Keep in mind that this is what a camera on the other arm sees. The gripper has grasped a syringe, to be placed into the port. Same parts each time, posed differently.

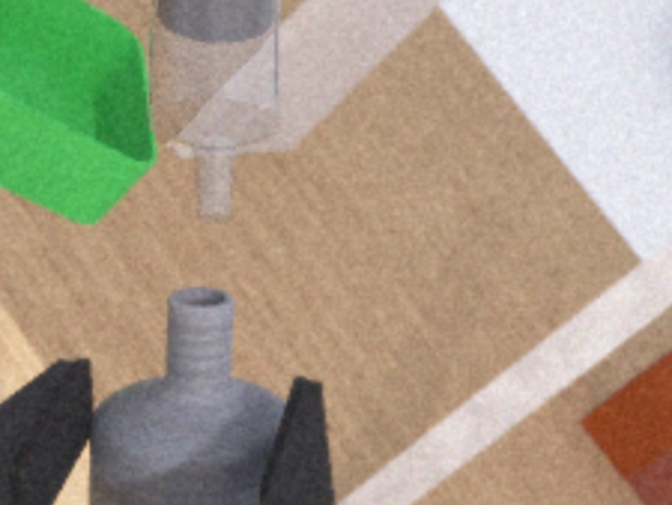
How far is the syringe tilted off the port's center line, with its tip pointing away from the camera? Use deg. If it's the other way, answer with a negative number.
-34

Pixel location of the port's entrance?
(201, 297)

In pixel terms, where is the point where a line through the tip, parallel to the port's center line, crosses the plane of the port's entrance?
(209, 295)

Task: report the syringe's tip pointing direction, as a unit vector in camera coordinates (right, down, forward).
[0.04, 0.96, -0.28]

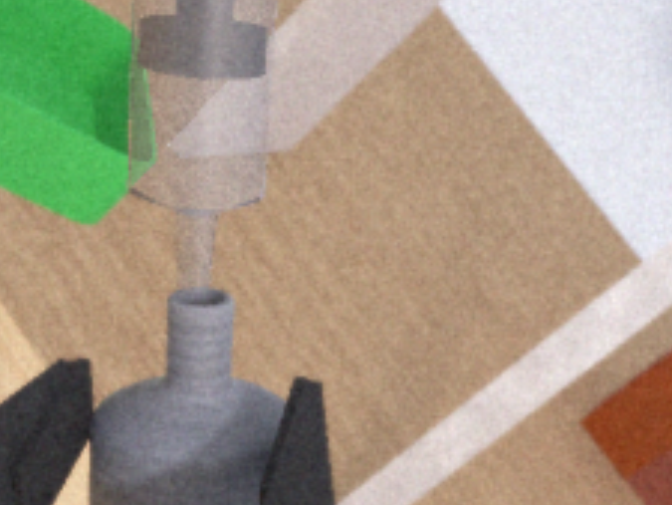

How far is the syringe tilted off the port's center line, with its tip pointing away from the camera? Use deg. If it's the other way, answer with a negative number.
0

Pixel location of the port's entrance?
(201, 297)

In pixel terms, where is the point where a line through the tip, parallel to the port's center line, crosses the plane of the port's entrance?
(192, 293)

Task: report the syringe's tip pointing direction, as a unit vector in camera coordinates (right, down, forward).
[-0.11, 0.95, 0.29]

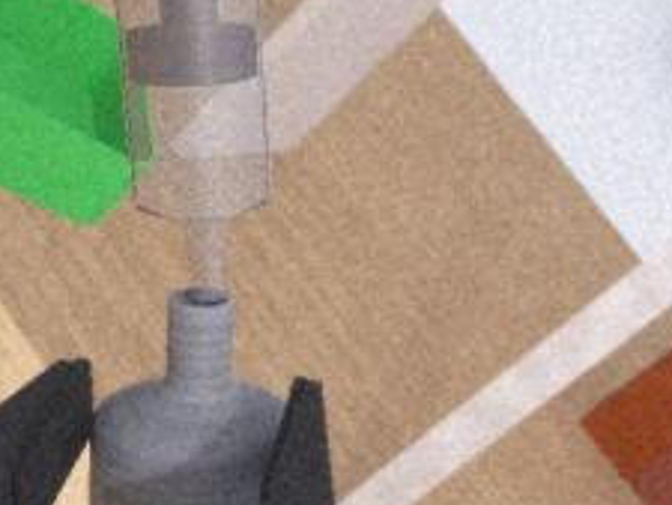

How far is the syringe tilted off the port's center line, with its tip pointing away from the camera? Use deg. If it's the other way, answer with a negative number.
1

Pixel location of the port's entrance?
(201, 297)

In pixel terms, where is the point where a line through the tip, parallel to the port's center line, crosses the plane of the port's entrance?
(210, 299)

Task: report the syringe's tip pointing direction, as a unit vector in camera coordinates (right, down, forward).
[0.00, 0.95, 0.32]

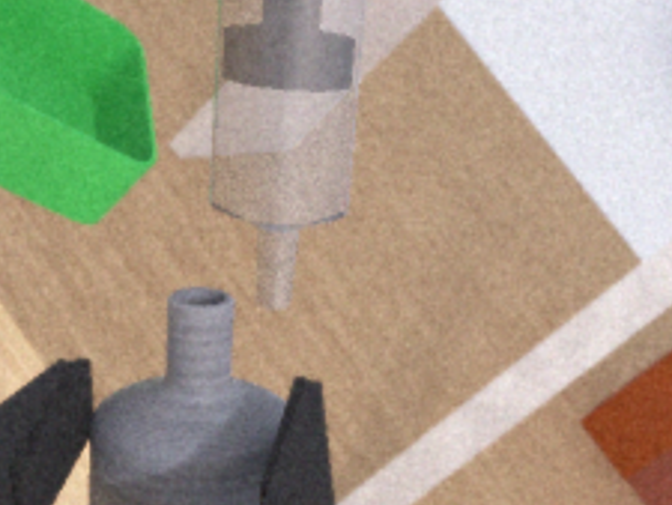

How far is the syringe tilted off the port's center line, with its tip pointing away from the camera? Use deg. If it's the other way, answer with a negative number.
0

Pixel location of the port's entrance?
(201, 297)

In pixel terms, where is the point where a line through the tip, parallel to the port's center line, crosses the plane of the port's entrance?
(272, 314)

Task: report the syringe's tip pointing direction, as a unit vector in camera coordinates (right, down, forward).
[-0.11, 0.95, 0.29]
